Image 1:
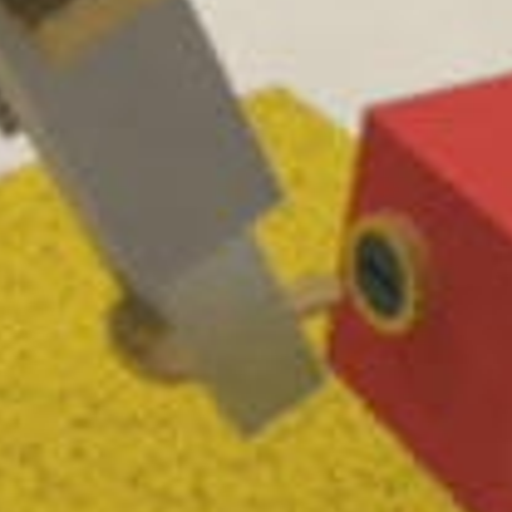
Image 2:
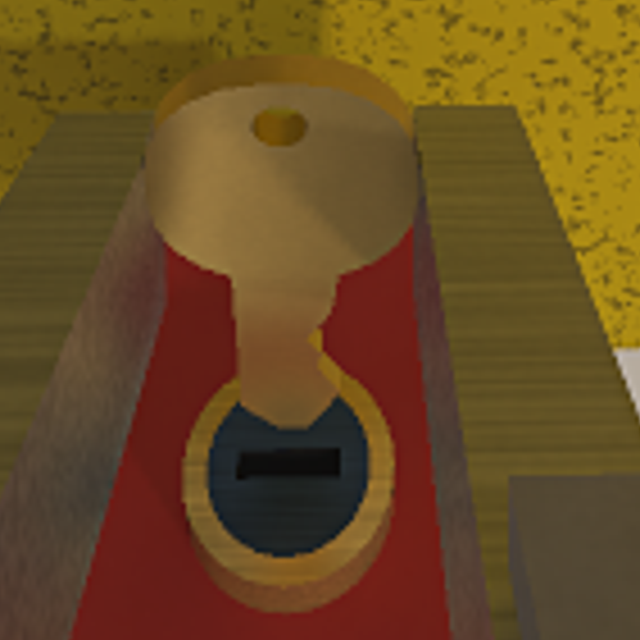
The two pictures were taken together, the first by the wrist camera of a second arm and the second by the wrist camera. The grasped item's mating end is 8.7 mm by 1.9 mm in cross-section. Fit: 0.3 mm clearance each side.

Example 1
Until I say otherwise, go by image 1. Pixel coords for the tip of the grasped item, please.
[339, 283]

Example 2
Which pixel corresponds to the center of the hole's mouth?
[379, 275]

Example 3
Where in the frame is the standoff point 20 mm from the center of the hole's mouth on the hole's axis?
[270, 304]

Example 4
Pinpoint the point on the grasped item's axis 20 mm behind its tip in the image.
[229, 317]

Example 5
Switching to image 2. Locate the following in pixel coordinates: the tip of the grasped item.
[294, 416]

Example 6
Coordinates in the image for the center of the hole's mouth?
[288, 463]

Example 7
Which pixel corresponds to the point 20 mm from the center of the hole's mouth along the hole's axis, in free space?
[280, 325]

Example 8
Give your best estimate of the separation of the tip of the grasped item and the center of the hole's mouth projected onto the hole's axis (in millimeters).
6.9

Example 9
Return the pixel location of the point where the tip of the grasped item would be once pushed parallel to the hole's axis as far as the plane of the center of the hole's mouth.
[296, 460]

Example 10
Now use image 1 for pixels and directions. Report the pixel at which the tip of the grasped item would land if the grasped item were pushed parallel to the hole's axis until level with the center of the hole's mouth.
[376, 273]

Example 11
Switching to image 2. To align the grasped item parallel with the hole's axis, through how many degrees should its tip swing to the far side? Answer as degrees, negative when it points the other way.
2.4

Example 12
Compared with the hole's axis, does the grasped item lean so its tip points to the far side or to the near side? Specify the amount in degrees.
2.4° to the near side

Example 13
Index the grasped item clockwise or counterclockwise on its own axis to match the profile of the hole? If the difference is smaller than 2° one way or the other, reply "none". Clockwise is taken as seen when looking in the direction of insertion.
none

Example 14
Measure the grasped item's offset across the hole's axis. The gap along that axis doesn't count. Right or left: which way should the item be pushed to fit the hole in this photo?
It should be pushed to the left.

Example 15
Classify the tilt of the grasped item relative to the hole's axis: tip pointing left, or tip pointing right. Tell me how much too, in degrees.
0.3° left

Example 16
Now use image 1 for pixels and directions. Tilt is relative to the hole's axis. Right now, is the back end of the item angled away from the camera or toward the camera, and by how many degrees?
Away from the camera, 1.7 degrees

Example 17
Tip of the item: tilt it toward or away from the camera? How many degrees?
Away, 1.7°
